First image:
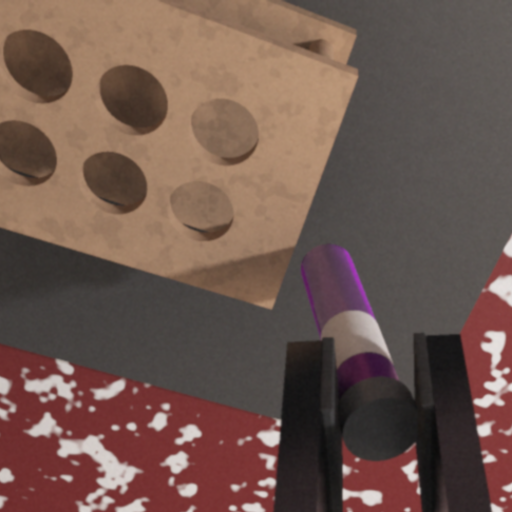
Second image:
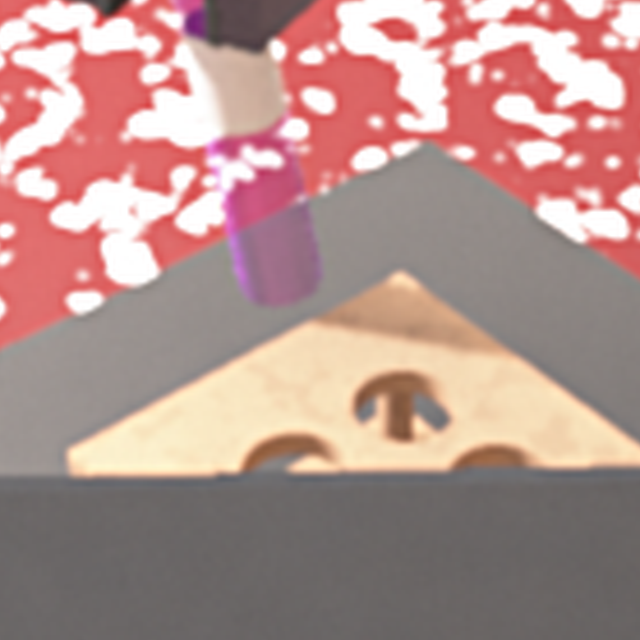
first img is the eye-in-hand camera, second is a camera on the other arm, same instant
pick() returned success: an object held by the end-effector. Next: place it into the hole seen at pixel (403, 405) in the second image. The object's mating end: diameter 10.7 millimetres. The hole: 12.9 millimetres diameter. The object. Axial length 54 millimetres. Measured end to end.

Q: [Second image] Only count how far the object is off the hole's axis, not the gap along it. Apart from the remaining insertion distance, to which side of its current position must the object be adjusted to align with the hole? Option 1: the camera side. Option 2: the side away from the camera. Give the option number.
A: 1
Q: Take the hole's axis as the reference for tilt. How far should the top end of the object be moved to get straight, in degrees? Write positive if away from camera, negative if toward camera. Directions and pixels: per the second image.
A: -5°
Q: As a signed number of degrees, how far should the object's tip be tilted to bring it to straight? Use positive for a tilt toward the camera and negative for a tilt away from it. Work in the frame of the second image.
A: -5°
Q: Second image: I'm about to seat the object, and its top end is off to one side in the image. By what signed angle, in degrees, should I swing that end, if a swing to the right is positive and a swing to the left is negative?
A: 9°
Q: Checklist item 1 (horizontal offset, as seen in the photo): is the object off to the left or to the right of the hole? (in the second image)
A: Left
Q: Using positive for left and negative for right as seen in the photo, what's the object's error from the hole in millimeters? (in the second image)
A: +15.1 mm
